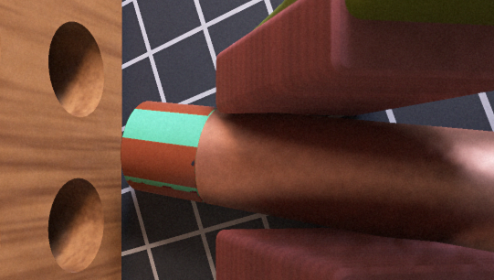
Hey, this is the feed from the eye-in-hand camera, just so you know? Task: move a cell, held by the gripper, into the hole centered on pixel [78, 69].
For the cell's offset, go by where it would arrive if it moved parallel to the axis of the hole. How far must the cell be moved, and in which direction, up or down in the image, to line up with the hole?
12.8 mm up
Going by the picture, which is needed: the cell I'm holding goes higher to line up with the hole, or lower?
higher
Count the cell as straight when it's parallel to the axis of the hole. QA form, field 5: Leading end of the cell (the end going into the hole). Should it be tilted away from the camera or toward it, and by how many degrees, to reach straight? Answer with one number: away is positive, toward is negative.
-2°
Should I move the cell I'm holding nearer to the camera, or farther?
I should move it nearer.
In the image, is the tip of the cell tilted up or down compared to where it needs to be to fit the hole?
up
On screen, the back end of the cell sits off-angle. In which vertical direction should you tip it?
Up
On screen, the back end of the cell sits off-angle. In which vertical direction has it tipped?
Down
